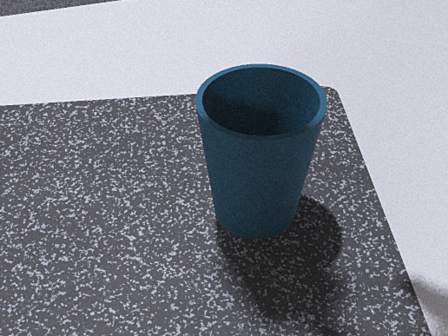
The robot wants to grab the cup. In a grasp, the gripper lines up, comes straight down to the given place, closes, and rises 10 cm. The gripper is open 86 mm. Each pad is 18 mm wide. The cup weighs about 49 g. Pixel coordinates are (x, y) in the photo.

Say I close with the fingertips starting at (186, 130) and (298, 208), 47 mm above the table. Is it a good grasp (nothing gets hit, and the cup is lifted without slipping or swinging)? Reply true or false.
true
